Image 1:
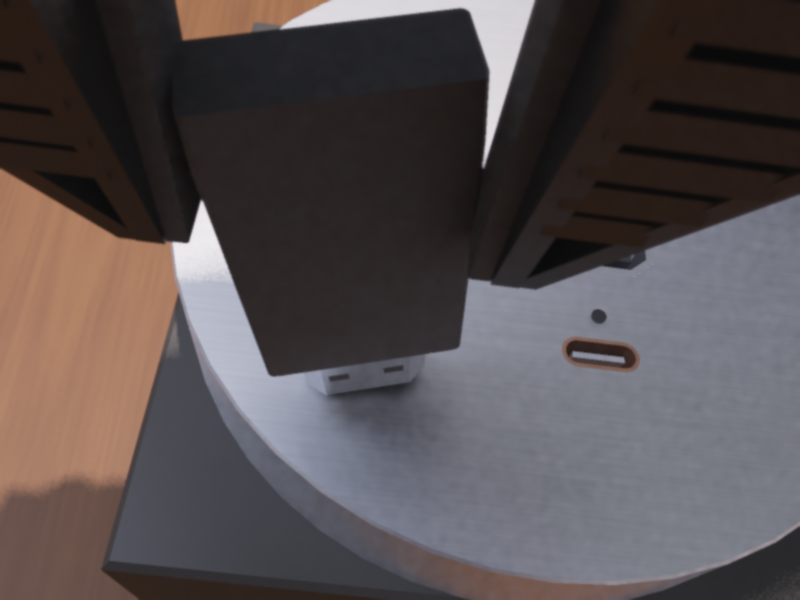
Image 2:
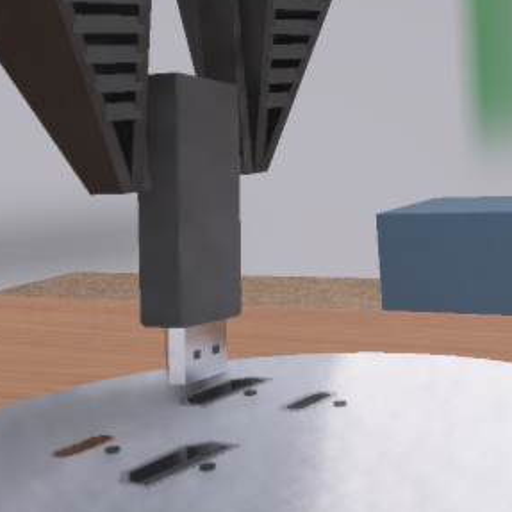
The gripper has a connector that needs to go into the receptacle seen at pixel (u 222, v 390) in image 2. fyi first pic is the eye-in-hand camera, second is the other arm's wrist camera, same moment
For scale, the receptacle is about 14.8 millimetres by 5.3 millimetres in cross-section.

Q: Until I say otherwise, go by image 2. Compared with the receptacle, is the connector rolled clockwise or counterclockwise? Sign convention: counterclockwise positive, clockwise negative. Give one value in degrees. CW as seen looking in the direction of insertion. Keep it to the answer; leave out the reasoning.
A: +14
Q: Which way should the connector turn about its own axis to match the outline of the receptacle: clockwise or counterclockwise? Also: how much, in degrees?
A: 14° clockwise
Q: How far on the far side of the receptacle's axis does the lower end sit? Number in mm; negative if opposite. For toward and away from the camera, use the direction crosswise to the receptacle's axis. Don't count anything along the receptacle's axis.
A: +5.4
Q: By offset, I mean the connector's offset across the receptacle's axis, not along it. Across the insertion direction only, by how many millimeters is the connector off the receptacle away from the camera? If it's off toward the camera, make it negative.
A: +5.4 mm
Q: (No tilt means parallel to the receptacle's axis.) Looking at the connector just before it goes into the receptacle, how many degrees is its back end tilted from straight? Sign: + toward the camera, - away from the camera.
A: -5°
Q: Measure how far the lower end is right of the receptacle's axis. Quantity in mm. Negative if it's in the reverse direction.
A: -4.1
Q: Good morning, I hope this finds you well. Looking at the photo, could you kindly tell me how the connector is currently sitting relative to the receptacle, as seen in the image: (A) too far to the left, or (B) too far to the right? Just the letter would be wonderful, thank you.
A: A
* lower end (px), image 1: [365, 372]
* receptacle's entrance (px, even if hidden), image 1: [380, 327]
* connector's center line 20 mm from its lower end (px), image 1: [354, 279]
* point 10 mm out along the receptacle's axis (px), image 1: [387, 285]
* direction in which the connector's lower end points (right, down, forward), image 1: [0.01, 0.52, 0.85]
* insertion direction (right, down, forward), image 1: [-0.10, 0.51, 0.86]
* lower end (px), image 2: [194, 378]
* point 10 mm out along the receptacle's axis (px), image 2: [216, 326]
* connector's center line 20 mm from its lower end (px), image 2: [192, 250]
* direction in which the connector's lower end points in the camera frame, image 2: [0.01, 1.00, 0.07]
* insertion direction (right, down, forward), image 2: [0.08, 0.98, 0.16]
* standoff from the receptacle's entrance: 1.0 mm
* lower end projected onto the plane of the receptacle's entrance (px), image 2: [194, 384]
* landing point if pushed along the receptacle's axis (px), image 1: [365, 375]
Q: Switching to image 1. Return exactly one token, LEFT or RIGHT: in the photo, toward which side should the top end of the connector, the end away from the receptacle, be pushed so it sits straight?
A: RIGHT
